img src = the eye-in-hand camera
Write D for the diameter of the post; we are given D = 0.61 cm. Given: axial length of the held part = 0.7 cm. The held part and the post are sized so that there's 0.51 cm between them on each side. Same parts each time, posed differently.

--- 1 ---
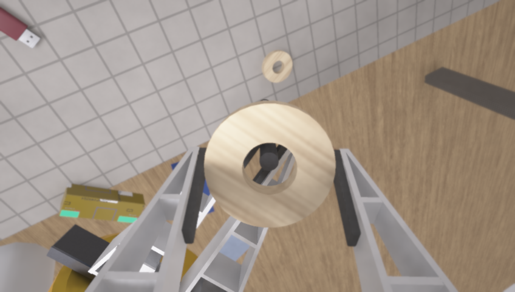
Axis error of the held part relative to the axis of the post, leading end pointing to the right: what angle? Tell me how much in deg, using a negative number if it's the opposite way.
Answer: 0
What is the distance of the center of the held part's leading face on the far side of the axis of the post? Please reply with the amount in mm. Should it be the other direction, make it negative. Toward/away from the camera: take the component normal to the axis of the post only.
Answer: 0.0
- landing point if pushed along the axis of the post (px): (269, 161)
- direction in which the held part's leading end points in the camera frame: [0.01, -0.28, 0.96]

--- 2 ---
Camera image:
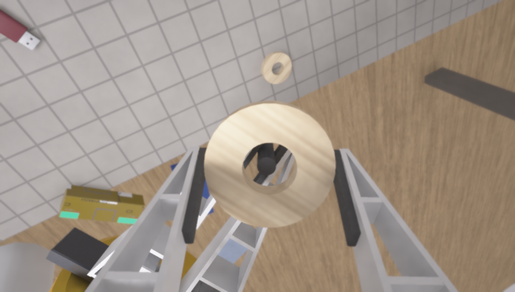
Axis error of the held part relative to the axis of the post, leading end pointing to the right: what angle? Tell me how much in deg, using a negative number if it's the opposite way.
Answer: 0
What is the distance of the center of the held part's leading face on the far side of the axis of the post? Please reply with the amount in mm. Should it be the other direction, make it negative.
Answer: -1.7
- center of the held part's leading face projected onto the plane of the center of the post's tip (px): (269, 161)
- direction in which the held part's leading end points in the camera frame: [0.01, -0.28, 0.96]

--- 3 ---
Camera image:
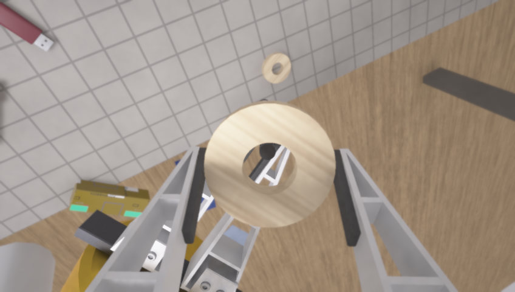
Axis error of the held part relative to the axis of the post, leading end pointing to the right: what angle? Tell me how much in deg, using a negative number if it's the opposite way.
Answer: 0
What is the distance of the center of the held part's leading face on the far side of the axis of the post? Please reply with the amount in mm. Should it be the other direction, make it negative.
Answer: -2.6
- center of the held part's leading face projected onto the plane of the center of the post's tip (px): (267, 145)
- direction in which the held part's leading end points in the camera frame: [0.02, -0.28, 0.96]

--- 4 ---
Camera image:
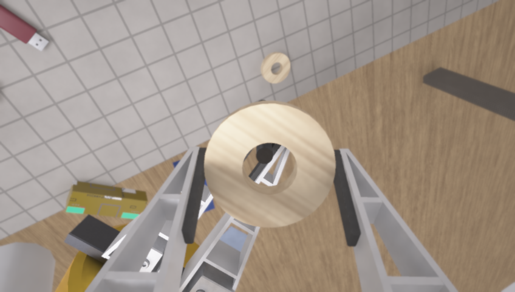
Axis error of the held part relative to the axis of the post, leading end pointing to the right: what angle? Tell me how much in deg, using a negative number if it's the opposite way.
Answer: 0
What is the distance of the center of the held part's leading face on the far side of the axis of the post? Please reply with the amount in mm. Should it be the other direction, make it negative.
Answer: -2.2
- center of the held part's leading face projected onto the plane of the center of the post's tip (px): (268, 149)
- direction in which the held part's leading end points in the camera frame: [0.01, -0.28, 0.96]

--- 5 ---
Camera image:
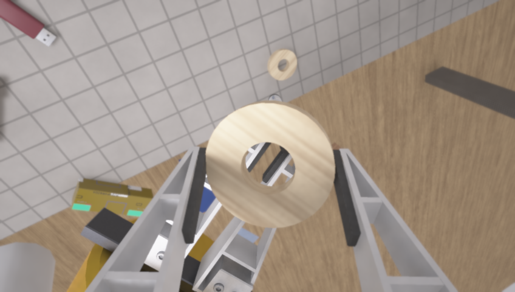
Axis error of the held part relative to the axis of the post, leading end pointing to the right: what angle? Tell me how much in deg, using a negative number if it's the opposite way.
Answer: 10
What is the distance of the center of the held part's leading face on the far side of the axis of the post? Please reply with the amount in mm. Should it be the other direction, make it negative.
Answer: 0.5
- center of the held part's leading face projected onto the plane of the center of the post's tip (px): (269, 150)
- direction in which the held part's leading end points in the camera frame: [0.18, -0.26, 0.95]

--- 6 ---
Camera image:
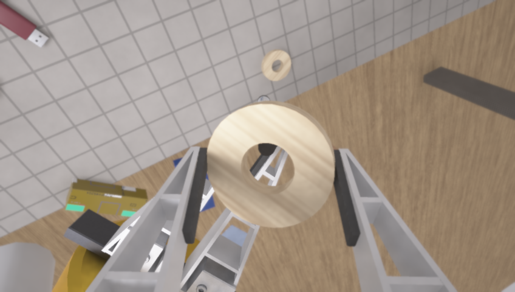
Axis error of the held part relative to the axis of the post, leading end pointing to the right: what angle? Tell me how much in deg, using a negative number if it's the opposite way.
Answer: 14
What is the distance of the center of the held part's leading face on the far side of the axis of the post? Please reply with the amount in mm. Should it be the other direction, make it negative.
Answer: 1.1
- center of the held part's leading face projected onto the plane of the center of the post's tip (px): (270, 150)
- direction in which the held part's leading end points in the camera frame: [0.25, -0.28, 0.93]

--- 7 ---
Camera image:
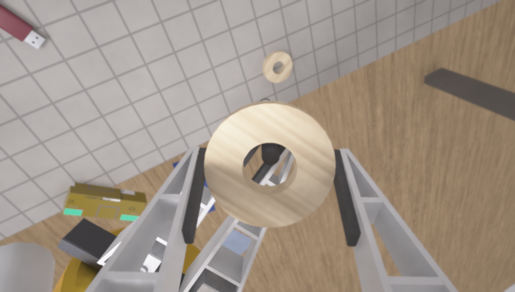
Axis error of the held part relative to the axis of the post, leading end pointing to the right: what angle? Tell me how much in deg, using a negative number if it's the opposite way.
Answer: 0
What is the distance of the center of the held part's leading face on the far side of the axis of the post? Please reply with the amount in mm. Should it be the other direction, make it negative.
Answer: -0.2
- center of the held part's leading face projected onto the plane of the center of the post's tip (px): (268, 156)
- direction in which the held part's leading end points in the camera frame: [0.01, -0.28, 0.96]

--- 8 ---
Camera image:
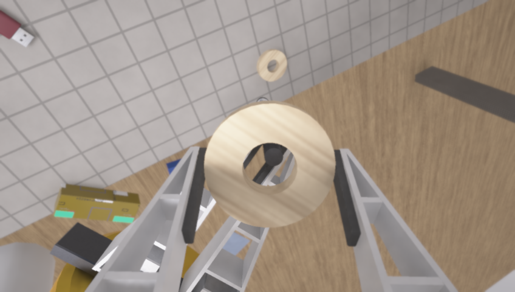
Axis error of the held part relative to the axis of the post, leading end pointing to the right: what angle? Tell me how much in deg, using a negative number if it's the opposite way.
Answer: 0
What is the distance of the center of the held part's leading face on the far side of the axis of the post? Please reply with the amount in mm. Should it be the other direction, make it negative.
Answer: 0.4
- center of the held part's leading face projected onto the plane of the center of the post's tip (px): (268, 159)
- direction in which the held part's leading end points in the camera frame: [-0.01, -0.28, 0.96]
